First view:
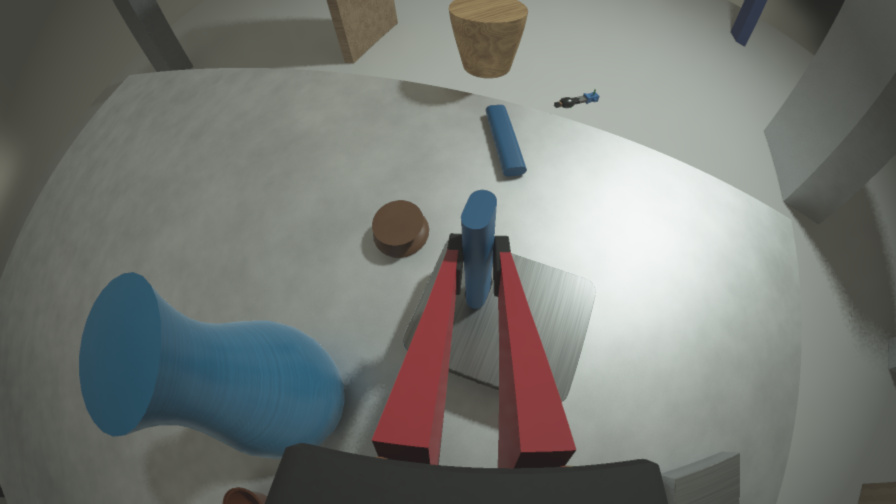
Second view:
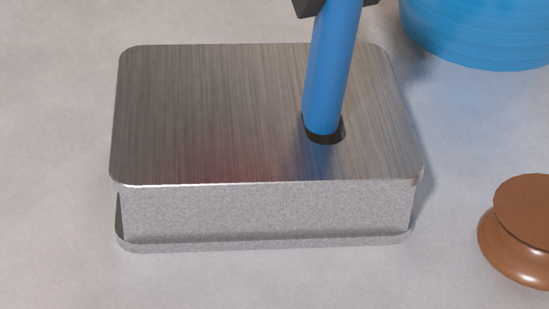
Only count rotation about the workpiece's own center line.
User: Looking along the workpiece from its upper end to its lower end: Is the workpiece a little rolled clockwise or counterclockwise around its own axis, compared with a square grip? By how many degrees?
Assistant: 17° clockwise

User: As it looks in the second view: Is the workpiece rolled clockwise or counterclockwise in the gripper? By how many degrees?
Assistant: 17° clockwise

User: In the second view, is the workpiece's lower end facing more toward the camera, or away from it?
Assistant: Away
